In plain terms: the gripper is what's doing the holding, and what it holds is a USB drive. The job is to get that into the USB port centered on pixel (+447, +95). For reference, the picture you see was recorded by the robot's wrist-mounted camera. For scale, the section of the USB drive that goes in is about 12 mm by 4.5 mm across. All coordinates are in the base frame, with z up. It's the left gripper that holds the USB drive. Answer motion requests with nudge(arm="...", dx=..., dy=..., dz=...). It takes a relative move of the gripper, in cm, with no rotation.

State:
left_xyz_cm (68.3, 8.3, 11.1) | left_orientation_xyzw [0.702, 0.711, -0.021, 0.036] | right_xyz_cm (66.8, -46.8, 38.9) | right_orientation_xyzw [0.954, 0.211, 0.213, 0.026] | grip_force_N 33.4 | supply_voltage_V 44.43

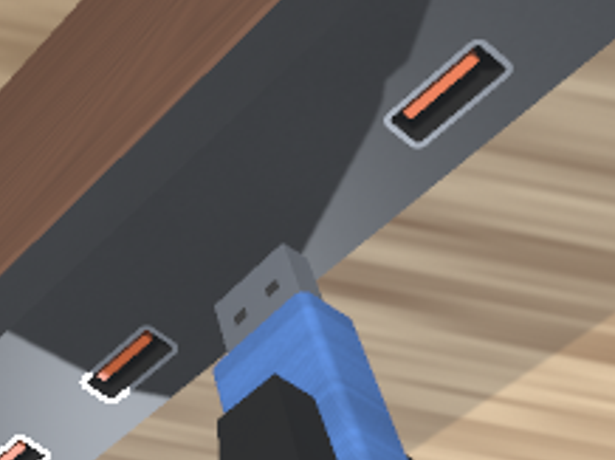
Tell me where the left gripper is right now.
(68.3, 8.3, 11.1)
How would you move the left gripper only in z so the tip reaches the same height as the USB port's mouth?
nudge(arm="left", dx=0.0, dy=0.0, dz=-0.6)
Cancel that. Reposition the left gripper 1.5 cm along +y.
nudge(arm="left", dx=0.0, dy=1.5, dz=0.0)
